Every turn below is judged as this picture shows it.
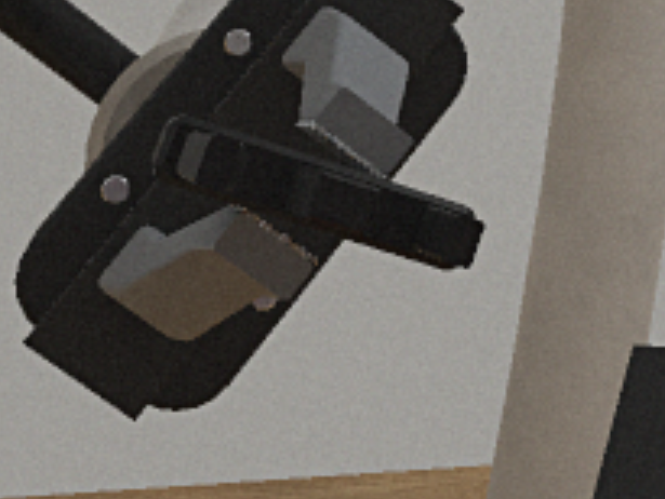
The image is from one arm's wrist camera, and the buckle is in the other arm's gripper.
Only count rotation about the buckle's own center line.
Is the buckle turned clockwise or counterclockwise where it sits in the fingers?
counterclockwise
